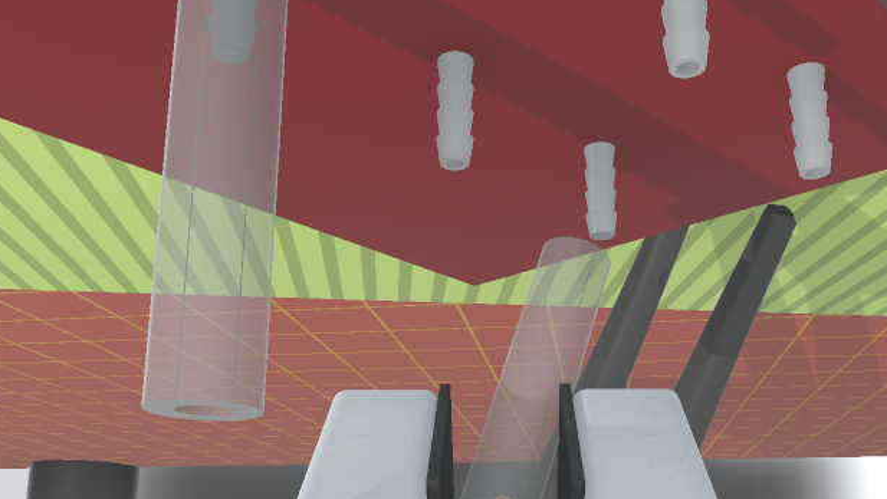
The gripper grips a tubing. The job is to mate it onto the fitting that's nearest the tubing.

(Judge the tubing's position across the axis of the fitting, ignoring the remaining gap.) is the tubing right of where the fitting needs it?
no
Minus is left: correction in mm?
3 mm
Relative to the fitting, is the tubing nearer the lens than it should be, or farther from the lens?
Farther
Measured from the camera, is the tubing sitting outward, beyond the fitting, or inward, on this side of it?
Outward
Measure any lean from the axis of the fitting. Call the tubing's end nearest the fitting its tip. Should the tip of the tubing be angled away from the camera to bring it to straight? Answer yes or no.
no
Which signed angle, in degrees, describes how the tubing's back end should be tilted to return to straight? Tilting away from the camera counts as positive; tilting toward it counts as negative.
+11°
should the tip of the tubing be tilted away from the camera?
no
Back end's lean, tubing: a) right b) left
b
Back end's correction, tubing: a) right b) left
a
